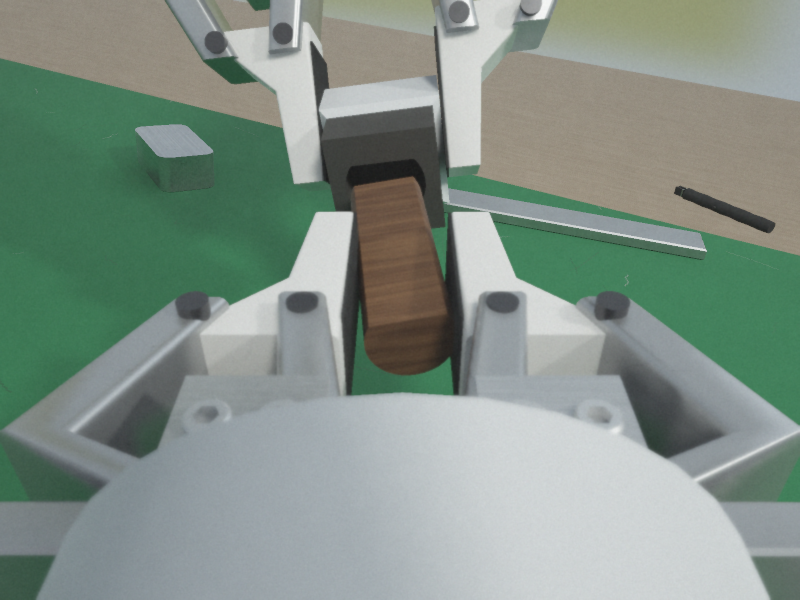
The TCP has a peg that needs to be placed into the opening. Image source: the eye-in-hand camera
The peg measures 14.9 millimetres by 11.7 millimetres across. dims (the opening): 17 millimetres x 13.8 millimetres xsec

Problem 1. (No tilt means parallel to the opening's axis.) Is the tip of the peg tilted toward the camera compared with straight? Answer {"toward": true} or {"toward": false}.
{"toward": true}

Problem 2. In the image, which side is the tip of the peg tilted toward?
Left

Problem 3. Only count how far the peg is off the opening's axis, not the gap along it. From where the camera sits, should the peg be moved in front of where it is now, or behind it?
in front

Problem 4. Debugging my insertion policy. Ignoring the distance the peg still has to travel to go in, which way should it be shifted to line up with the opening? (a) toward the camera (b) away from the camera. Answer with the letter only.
a
